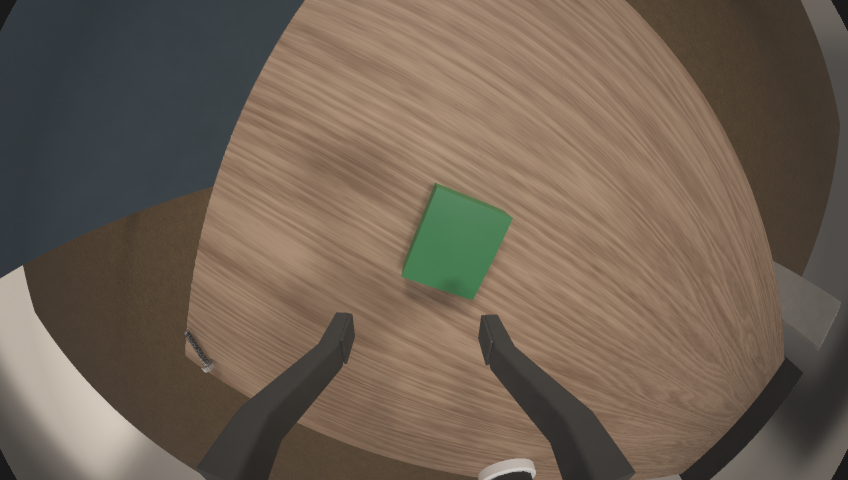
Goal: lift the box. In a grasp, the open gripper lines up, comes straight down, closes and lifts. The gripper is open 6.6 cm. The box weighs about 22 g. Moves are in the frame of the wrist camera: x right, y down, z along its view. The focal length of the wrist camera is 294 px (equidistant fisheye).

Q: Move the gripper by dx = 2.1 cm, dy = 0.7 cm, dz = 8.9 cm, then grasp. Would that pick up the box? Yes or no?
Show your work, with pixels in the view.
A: Open fingertips: (404, 303) and (484, 303)
Their height above the table: 0.4 cm
Way in: clear.
Between the pads: nothing. They close 0.7 cm to the side of it.
Answer: No

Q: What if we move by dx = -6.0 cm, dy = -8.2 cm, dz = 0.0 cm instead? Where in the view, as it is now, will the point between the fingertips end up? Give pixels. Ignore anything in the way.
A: (305, 171)

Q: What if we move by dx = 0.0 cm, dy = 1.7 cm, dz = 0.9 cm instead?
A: (417, 350)

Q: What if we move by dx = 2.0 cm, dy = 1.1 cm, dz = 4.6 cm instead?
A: (448, 322)

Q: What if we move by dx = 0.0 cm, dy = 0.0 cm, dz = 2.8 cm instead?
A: (417, 313)

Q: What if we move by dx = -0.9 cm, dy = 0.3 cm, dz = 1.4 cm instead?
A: (401, 324)

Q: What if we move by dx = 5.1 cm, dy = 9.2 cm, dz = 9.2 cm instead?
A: (476, 391)

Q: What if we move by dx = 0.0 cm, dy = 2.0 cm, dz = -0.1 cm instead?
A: (416, 362)

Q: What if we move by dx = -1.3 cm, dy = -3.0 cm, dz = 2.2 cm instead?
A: (394, 265)
